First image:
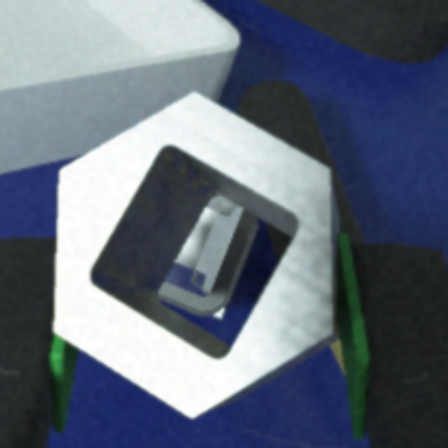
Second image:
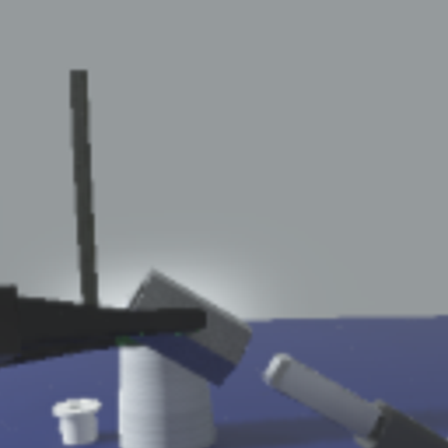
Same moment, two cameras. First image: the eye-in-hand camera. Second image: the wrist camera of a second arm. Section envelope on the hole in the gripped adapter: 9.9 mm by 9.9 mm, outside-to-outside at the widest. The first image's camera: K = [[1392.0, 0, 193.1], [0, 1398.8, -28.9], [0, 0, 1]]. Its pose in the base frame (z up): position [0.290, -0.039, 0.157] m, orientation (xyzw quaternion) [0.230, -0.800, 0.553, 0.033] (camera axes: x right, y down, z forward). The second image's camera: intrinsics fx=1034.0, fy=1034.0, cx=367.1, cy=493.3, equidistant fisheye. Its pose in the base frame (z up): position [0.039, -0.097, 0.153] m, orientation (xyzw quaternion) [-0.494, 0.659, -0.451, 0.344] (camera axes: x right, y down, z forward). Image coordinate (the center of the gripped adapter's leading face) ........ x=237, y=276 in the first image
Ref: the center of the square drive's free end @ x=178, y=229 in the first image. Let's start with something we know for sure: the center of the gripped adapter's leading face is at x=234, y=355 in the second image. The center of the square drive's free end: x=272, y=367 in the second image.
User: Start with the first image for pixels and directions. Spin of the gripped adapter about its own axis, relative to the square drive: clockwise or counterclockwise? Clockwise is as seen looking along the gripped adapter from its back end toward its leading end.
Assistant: clockwise

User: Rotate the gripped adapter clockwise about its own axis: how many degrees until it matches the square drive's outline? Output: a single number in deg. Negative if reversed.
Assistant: -8

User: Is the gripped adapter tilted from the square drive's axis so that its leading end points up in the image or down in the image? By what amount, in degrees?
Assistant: 3° down

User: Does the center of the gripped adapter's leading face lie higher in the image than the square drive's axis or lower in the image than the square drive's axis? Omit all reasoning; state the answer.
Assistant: lower

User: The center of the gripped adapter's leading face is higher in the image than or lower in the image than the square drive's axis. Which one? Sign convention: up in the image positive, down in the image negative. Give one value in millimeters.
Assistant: -4
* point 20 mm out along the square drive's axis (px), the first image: x=172, y=219
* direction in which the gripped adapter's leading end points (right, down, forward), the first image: [0.12, 0.26, 0.96]
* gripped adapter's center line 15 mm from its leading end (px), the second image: x=185, y=327
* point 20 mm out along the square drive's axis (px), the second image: x=211, y=332
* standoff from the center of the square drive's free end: 13 mm
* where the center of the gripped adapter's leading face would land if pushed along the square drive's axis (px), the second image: x=276, y=379
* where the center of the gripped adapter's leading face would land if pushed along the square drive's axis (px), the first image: x=234, y=277

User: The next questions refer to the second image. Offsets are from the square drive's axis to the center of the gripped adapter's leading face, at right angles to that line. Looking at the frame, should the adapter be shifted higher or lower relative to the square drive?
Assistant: Higher

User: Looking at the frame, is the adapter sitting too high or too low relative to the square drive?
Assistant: Too low
